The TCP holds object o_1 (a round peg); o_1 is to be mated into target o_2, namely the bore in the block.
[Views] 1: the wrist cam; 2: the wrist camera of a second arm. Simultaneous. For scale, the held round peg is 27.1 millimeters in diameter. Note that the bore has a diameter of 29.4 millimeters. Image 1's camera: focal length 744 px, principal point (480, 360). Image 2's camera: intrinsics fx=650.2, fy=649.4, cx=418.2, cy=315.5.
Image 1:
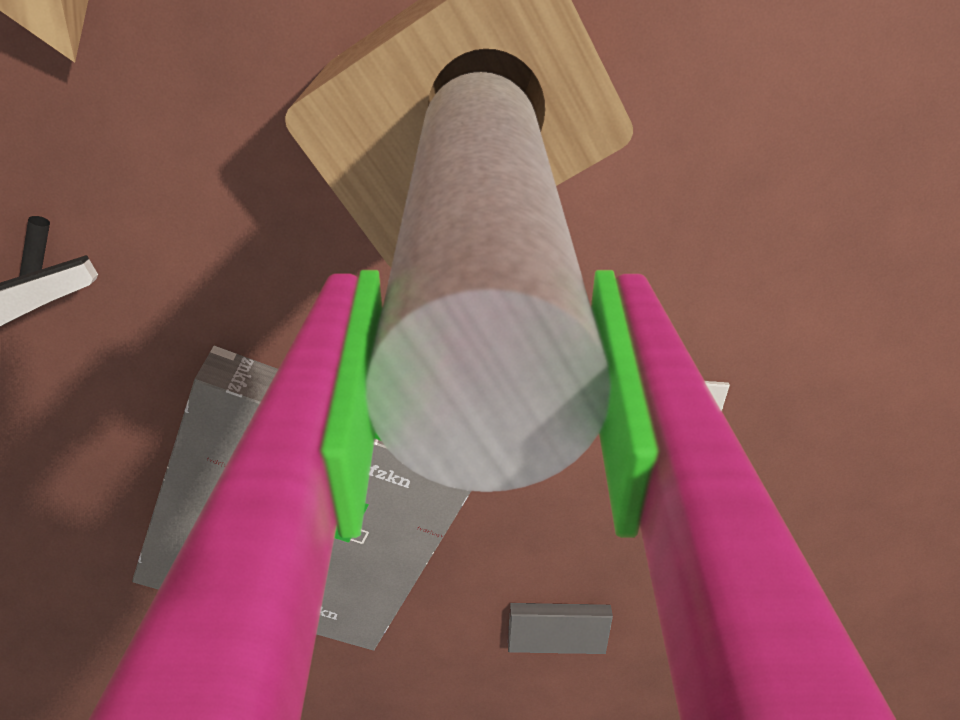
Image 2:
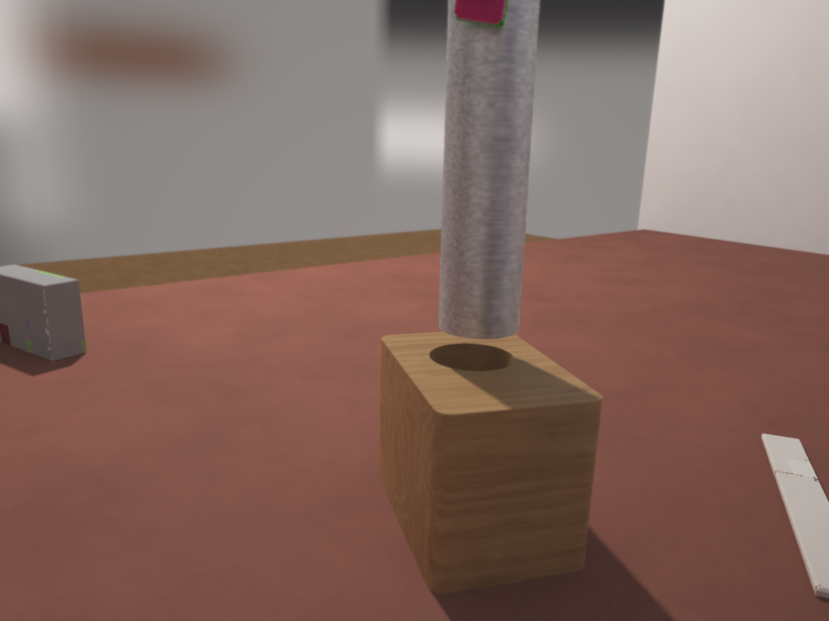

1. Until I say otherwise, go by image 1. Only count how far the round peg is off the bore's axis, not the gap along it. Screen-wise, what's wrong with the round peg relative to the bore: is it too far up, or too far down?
It's too far down on the screen.
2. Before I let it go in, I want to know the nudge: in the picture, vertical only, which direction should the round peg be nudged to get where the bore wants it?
Up
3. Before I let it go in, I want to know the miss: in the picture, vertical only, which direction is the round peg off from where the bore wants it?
Down
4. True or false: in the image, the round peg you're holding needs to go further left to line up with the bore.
False
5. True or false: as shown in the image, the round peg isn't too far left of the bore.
False
